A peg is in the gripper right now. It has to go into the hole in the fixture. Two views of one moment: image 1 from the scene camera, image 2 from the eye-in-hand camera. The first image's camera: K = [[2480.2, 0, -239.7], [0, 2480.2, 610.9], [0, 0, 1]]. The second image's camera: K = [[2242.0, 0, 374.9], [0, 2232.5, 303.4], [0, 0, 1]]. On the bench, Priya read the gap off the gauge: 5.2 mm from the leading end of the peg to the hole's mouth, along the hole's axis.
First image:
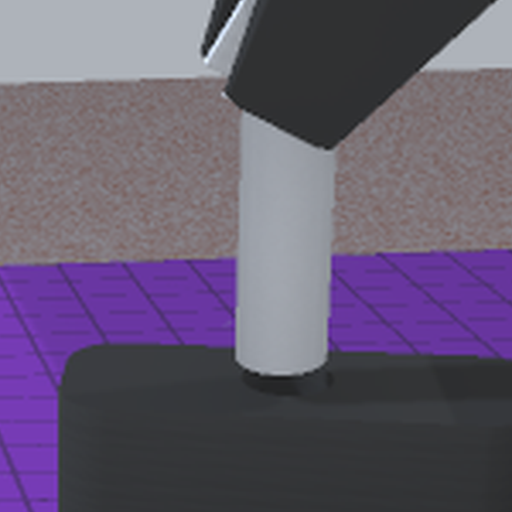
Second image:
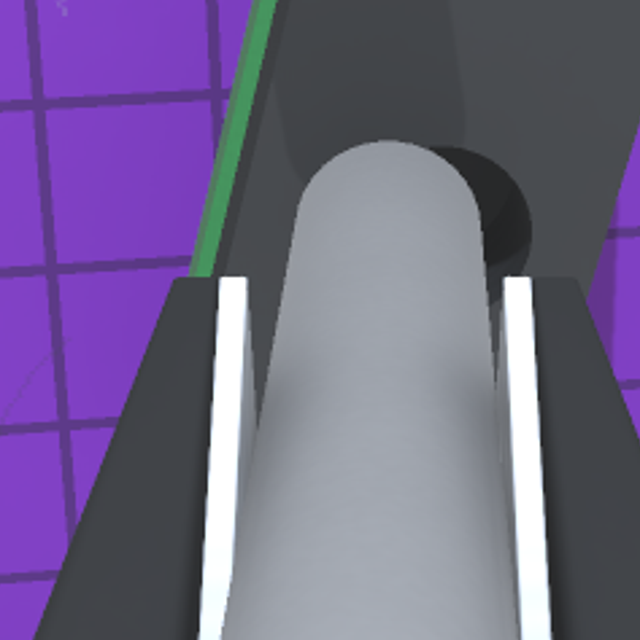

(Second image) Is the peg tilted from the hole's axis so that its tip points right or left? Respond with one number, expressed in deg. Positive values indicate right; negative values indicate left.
+2.3
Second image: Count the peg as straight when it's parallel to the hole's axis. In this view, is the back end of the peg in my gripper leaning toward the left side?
Yes
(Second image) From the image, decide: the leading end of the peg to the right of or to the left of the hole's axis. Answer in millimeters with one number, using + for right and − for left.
-4
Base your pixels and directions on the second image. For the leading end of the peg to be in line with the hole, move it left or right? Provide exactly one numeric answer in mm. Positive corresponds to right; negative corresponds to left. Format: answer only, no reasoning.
+4
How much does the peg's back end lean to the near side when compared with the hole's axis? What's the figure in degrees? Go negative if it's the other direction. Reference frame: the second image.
+1.7
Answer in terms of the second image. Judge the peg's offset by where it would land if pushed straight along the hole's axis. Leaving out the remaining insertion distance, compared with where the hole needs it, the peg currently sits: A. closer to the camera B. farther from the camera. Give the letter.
A
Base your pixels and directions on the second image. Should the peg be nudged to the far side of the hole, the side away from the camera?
Yes
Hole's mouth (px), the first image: [287, 378]
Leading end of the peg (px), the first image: [280, 356]
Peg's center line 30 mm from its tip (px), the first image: [288, 155]
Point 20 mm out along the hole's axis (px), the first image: [294, 247]
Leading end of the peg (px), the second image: [388, 230]
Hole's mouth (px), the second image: [440, 234]
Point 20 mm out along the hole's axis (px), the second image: [456, 334]
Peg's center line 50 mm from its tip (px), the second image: [374, 533]
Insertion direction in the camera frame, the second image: [-0.03, -0.35, 0.94]
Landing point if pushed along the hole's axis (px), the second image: [385, 208]
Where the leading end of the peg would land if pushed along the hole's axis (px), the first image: [278, 389]
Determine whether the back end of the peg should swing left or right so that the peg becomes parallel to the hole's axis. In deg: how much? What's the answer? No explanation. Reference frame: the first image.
Right, 0.8 degrees
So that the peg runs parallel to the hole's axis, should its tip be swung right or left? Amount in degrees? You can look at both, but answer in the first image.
Left, 0.8 degrees
